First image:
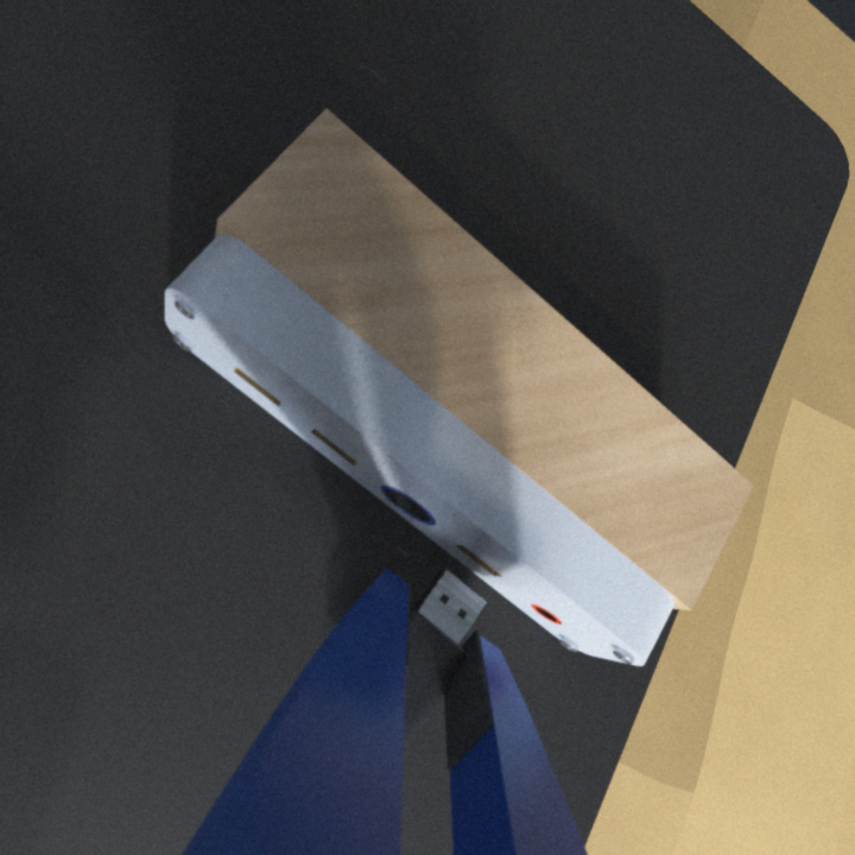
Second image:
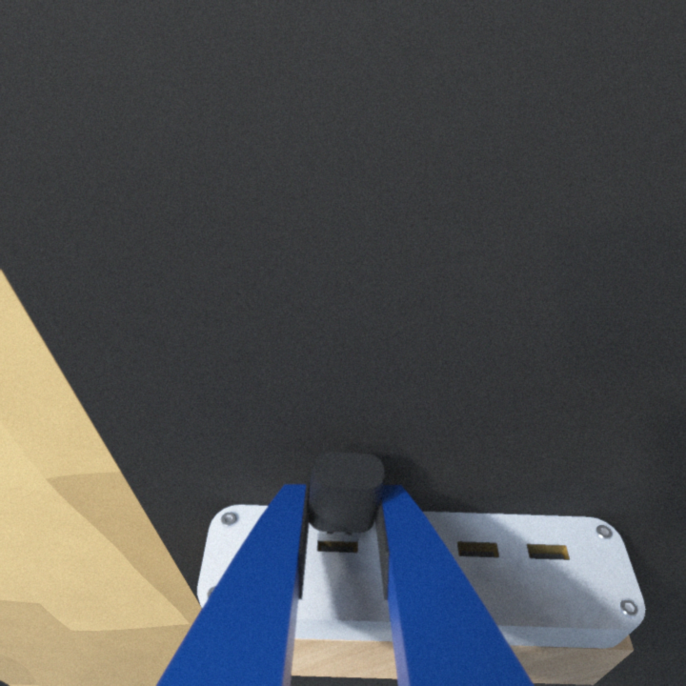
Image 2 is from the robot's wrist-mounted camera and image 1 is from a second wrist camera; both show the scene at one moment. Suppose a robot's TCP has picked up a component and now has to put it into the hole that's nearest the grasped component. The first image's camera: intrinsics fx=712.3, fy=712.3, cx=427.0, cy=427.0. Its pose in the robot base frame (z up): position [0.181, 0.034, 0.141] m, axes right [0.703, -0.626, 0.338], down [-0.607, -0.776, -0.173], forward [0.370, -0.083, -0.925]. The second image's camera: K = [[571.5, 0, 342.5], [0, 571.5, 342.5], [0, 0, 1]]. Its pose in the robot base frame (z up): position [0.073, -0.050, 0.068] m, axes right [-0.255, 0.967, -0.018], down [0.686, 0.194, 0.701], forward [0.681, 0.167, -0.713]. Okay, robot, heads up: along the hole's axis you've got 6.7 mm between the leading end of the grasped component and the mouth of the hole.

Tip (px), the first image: (463, 585)
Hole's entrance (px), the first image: (478, 561)
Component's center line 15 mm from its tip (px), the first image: (425, 641)
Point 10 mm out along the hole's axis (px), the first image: (455, 597)
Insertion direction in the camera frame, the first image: [0.55, -0.76, 0.34]
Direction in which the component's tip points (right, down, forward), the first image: [0.57, -0.73, 0.39]
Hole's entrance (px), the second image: (337, 544)
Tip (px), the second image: (338, 534)
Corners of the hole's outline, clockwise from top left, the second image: (317, 536), (358, 537), (358, 553), (316, 551)
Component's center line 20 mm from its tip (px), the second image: (343, 501)
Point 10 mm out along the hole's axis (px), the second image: (338, 528)
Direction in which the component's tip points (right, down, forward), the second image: [-0.08, 0.68, 0.73]
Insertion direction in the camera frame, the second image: [-0.04, 0.71, 0.70]
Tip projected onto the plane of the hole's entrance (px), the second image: (337, 544)
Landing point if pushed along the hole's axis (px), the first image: (478, 561)
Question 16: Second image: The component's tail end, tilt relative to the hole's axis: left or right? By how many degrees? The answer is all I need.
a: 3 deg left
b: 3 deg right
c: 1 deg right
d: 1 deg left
b
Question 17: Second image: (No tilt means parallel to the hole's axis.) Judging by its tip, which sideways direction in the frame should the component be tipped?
Right
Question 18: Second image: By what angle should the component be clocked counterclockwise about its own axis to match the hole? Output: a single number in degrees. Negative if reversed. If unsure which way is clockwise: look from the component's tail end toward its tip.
-1
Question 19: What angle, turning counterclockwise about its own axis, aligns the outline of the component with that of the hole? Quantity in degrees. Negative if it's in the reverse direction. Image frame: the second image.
-1
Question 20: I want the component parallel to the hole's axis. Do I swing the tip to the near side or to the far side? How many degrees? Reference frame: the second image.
2 deg to the near side
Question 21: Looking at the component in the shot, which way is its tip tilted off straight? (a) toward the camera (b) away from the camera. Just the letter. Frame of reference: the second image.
b
